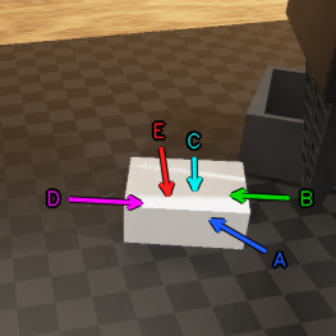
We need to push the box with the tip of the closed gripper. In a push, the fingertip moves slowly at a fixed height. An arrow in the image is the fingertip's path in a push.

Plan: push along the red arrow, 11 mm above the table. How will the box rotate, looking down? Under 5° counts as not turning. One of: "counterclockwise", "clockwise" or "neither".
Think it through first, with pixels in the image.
The push goes from (161, 148) to (168, 194).
In the image, it goes mostly down.
The center of mass is at (184, 201).
The push's line passes left of the center of mass.
Pushing down, left of the center of mass, turns it counterclockwise.
Answer: counterclockwise
